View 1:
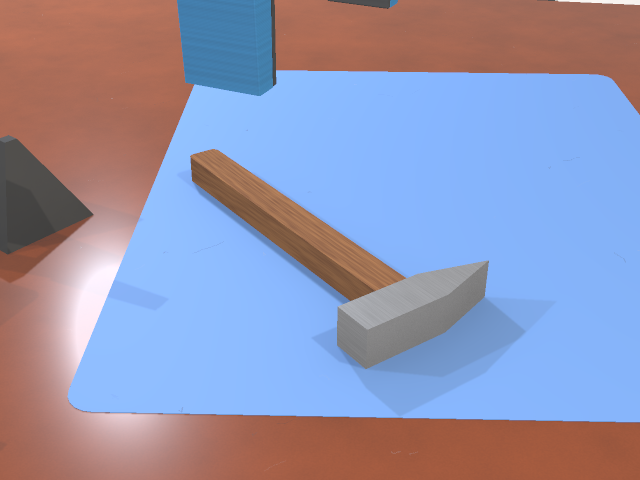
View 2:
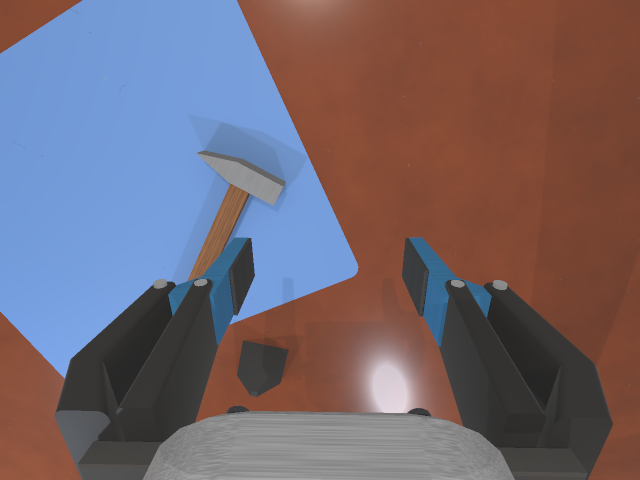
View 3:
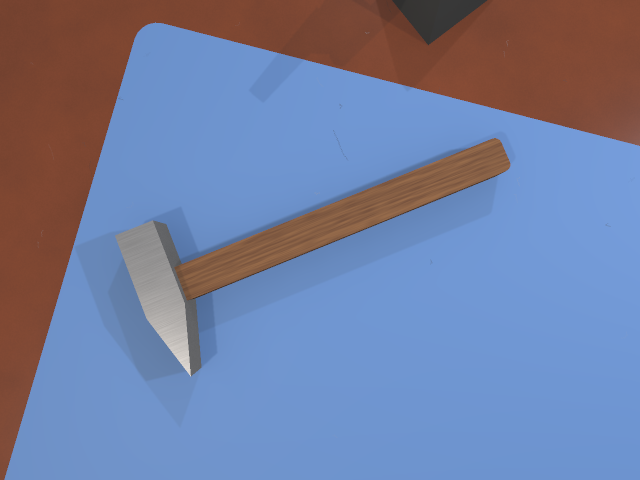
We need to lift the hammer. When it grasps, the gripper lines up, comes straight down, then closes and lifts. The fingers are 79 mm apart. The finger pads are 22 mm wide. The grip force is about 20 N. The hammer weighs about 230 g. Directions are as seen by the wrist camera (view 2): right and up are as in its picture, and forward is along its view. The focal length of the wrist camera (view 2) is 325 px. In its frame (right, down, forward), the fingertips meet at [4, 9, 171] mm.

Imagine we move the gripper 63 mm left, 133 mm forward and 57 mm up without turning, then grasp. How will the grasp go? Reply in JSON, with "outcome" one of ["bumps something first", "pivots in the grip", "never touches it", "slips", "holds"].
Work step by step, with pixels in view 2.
Open fingertips: [215, 188] and [299, 188]
Their height above the table: 9 mm
Way in: clear.
The fingers overlap it by 11 mm from their tips.
Width at the pads: 57 mm
Once gripped, the pads press on it about 10° from head-on.
Weight: about 230 g
Center of mass: [242, 189], 11 mm horizontally from the middle of where it's gripped
The pads can hold that.
Answer: {"outcome": "holds"}

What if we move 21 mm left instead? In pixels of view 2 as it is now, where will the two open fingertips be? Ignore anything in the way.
[213, 257] and [363, 257]

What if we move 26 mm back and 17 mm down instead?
[241, 297] and [418, 298]
